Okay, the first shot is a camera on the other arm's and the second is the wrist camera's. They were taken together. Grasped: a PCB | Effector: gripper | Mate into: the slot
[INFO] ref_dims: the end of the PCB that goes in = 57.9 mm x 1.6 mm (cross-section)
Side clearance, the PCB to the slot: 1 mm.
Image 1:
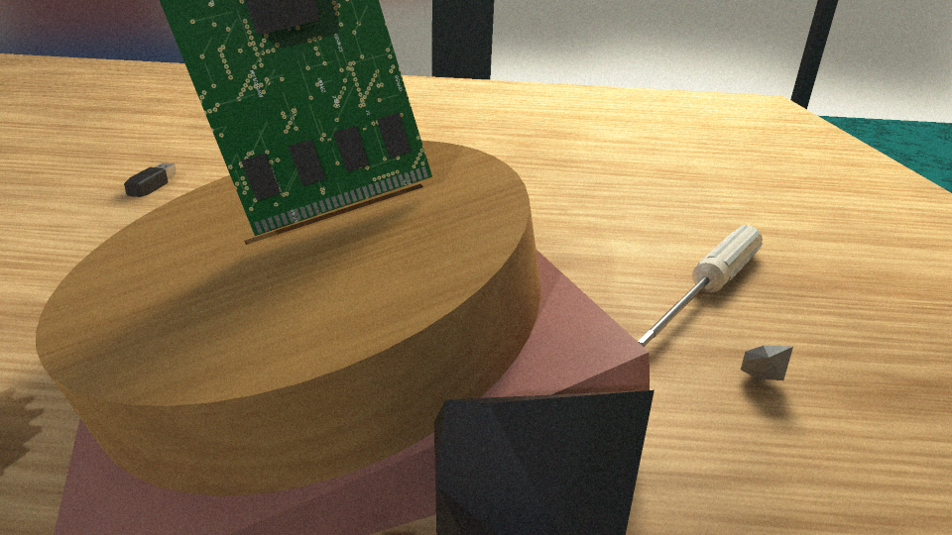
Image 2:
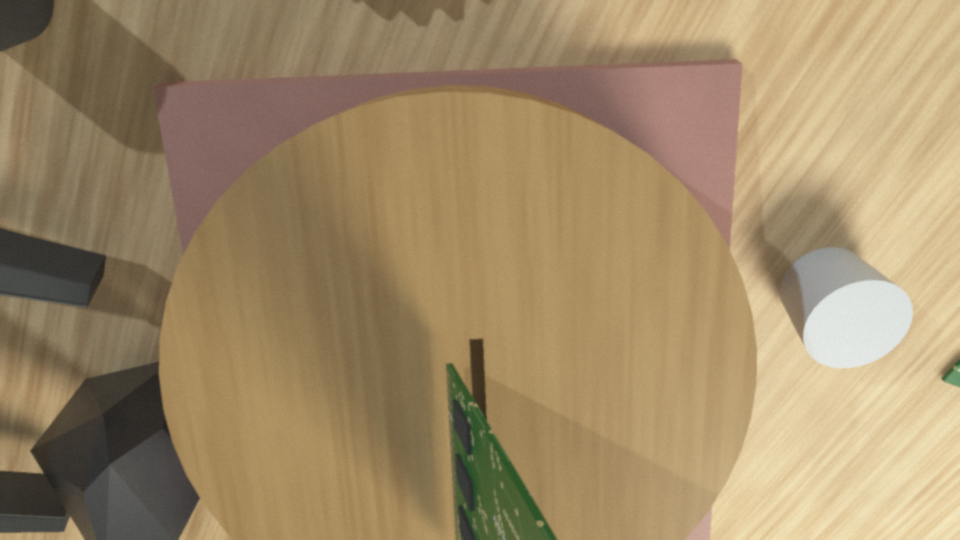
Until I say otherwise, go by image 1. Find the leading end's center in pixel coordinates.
(346, 205)
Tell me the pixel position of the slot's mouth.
(336, 213)
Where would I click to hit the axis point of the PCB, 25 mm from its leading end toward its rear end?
(318, 127)
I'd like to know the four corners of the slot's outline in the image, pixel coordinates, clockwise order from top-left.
(244, 240), (420, 183), (423, 187), (245, 245)
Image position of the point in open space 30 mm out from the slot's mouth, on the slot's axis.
(308, 125)
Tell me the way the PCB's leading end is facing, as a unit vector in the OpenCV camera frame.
[0.27, 0.92, 0.29]
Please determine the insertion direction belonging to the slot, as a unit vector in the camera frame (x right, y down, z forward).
[0.16, 0.83, 0.53]
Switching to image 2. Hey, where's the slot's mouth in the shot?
(481, 446)
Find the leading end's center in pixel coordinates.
(454, 468)
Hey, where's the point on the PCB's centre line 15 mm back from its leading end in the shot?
(470, 504)
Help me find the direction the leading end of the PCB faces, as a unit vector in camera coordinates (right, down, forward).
[-0.29, -0.26, 0.92]
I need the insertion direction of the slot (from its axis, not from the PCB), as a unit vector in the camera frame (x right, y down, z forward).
[-0.02, -0.30, 0.96]
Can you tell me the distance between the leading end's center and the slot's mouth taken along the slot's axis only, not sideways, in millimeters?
5
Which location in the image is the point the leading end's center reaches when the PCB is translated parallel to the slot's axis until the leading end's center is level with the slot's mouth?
(455, 458)
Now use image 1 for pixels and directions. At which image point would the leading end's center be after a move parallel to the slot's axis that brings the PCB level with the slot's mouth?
(350, 217)
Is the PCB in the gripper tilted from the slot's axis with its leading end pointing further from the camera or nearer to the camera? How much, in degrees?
16 degrees nearer
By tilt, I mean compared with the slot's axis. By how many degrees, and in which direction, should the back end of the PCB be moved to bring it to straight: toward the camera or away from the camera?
16°, toward the camera
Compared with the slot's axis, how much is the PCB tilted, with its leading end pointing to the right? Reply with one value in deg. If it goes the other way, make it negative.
2
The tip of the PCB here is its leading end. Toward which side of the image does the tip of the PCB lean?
Right
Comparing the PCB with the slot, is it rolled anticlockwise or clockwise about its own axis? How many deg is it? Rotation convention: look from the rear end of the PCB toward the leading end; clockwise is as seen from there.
0 degrees
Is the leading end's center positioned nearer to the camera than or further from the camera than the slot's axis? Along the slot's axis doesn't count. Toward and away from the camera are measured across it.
nearer
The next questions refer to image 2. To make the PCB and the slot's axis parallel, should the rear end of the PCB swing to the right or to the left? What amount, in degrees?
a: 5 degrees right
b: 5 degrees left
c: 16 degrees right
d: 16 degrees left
d
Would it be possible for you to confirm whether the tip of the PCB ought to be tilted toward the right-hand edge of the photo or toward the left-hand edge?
It ought to be tilted toward the right-hand edge.
